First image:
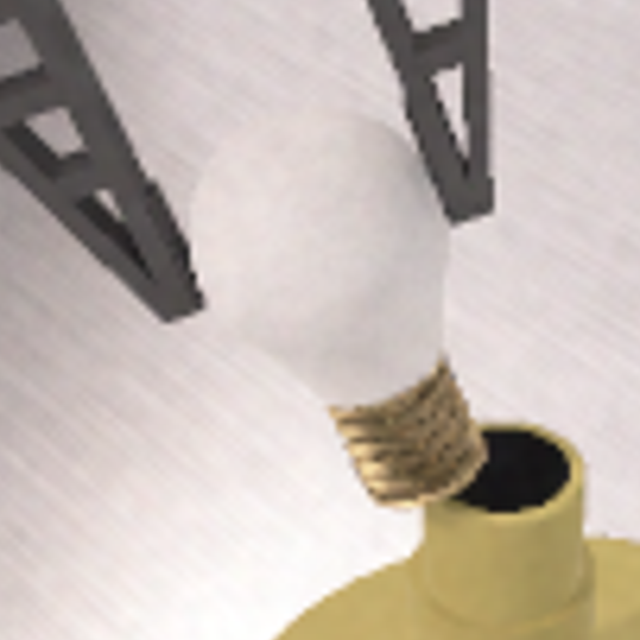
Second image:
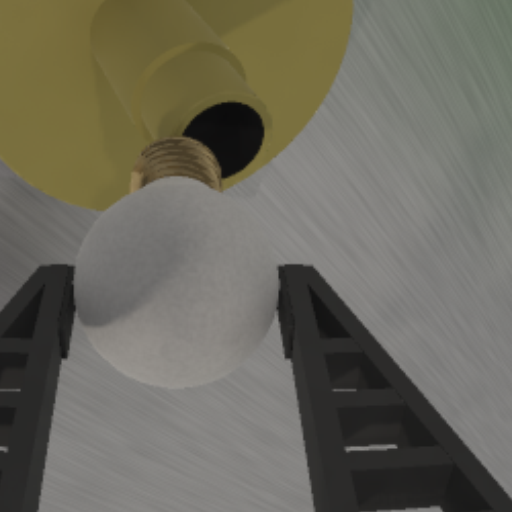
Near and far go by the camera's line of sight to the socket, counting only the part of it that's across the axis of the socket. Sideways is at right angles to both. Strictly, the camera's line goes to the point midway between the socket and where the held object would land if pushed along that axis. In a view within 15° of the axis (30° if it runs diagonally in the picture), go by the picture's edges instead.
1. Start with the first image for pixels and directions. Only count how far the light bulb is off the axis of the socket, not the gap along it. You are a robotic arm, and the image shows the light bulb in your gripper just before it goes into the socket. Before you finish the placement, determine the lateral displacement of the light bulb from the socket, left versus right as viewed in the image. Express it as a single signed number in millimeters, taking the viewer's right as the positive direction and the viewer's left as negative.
-10 mm
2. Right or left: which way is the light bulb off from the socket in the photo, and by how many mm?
Left, 10 mm
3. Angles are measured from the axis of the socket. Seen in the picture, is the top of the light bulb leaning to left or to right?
left
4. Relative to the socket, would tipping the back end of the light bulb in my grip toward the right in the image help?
Yes
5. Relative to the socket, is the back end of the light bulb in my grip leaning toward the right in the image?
No
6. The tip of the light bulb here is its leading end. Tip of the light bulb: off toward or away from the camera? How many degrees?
Toward, 6.0°
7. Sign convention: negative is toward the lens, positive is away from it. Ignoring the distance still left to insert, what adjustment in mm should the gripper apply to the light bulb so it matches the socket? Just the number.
4
